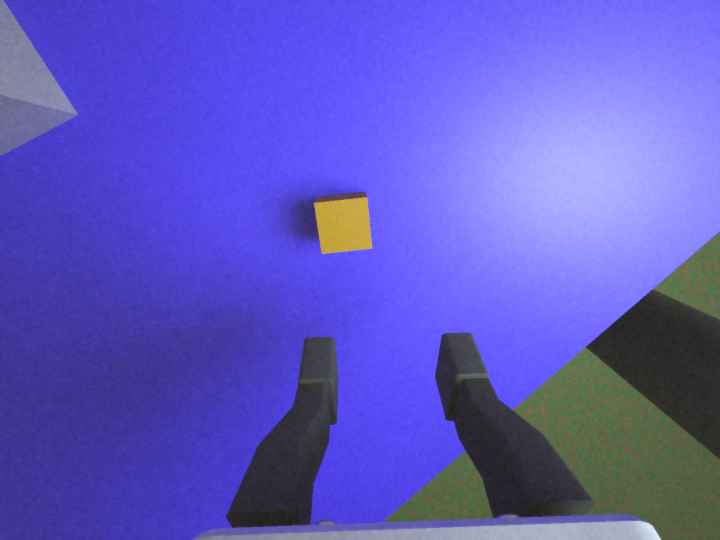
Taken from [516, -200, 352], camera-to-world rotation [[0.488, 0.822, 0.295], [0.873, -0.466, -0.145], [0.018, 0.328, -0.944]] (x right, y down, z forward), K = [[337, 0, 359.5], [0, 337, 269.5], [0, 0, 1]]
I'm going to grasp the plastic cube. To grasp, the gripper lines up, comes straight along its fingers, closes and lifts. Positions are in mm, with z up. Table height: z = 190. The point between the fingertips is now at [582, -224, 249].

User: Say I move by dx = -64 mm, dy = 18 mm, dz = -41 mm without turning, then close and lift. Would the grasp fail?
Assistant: Yes.

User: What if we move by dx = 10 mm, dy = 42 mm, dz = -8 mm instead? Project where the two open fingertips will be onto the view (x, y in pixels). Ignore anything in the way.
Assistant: [448, 317] and [544, 314]
